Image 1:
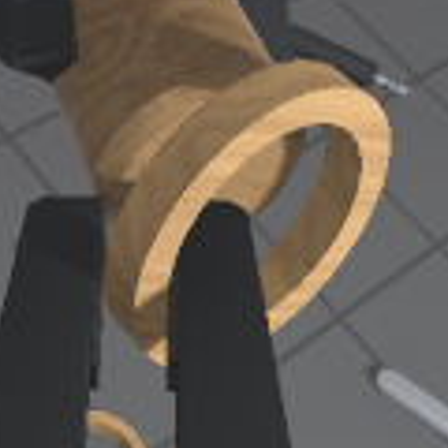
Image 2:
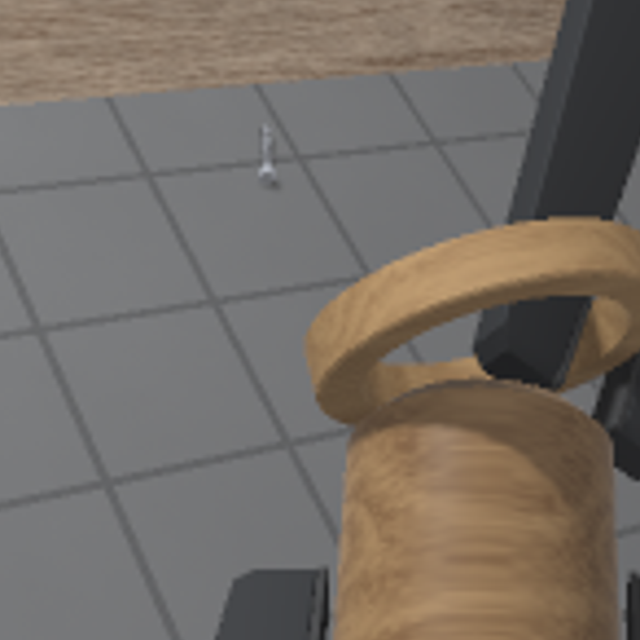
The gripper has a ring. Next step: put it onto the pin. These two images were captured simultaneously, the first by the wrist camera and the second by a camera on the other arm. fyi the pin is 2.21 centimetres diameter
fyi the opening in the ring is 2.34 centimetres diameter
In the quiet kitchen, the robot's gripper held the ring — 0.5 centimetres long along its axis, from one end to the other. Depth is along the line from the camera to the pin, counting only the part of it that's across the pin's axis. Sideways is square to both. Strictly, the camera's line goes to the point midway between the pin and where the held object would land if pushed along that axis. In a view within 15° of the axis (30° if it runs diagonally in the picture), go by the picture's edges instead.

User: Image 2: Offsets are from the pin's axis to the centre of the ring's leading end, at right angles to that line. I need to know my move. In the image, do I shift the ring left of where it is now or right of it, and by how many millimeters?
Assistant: Left of it, 1.2 mm
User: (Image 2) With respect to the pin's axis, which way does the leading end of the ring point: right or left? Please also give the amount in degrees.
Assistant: 16° right
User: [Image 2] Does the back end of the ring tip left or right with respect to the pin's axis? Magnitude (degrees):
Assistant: 16° left
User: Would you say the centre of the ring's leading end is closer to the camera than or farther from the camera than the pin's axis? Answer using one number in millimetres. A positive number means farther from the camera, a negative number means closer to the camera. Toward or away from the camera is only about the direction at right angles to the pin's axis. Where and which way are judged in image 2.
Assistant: -2.3
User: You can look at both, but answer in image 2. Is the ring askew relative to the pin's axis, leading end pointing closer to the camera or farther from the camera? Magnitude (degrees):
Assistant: 11° farther
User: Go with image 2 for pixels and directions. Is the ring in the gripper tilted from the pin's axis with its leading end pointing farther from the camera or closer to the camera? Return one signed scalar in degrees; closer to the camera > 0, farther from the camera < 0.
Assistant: -11
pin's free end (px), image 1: [208, 175]
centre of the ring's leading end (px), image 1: [234, 200]
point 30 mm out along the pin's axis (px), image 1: [334, 431]
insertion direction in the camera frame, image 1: [-0.30, -0.54, 0.79]
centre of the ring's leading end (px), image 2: [497, 358]
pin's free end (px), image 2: [480, 434]
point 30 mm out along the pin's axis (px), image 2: [486, 149]
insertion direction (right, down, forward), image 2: [-0.01, 0.80, -0.61]
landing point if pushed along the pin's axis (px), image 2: [496, 421]
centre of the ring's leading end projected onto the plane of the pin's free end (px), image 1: [212, 156]
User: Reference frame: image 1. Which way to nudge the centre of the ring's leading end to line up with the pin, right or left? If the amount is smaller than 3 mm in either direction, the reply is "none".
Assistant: none
